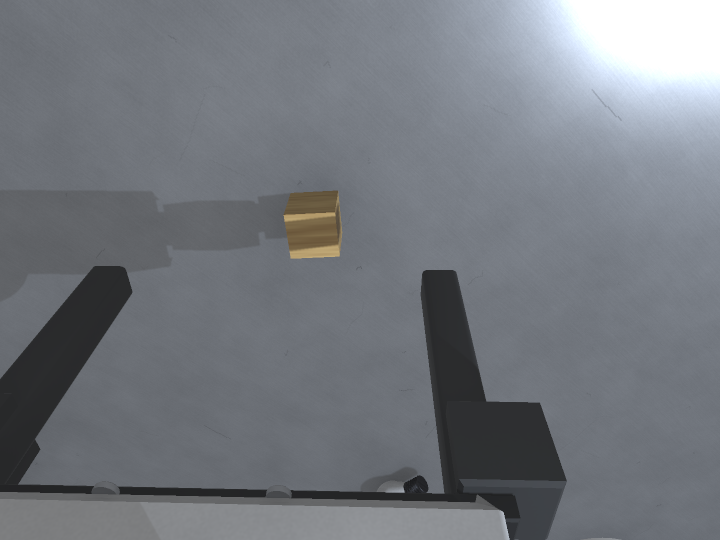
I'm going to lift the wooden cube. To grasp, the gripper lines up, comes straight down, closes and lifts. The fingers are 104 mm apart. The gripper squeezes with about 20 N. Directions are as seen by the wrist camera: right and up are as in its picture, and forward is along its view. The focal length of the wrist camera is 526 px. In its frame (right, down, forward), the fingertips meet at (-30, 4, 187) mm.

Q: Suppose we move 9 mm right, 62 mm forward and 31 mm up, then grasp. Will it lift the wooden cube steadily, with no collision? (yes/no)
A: yes
